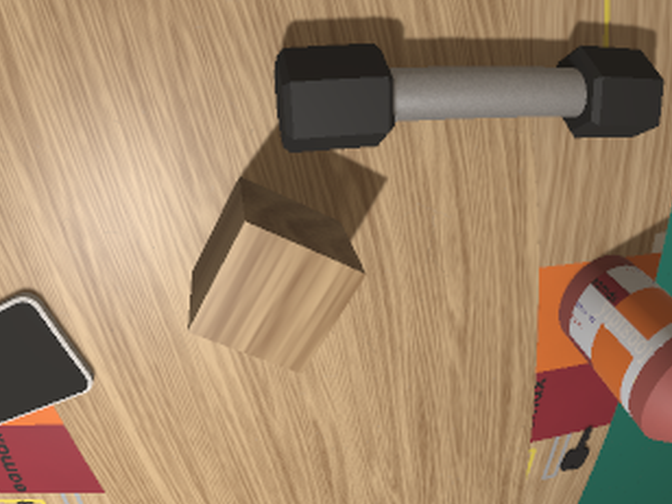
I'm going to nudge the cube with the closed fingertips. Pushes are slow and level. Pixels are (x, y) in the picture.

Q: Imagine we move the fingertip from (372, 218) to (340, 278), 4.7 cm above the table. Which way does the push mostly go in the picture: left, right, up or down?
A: down

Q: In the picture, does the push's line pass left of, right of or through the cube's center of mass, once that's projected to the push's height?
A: Right of it

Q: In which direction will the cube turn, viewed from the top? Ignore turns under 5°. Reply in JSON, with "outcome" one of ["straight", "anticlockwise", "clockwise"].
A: {"outcome": "clockwise"}
